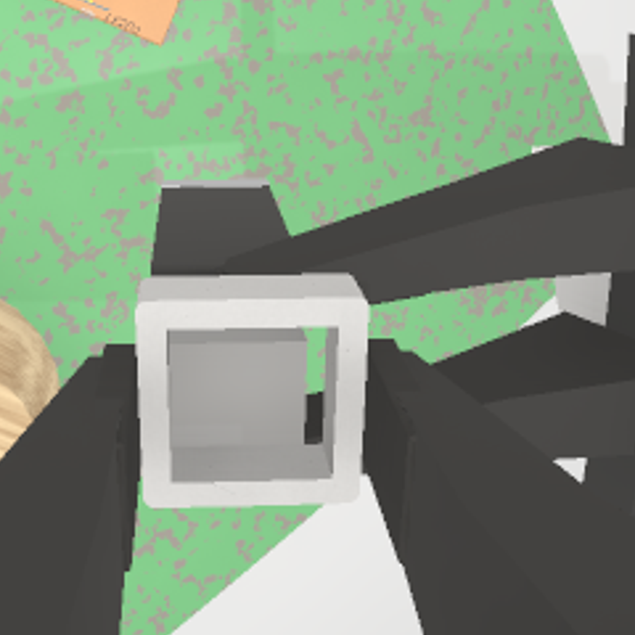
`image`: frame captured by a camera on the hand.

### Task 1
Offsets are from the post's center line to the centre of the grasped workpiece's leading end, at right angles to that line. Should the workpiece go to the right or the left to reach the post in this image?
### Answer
The left

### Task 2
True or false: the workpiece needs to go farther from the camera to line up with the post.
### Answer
True
